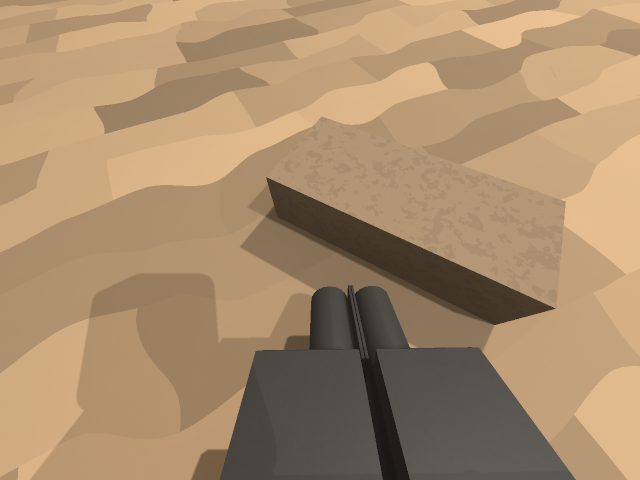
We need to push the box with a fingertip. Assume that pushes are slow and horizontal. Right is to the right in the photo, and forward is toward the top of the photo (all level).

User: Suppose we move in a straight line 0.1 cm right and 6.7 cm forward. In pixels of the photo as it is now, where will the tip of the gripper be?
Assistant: (343, 172)

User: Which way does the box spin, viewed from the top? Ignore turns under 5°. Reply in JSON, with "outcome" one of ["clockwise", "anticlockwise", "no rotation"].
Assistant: {"outcome": "clockwise"}
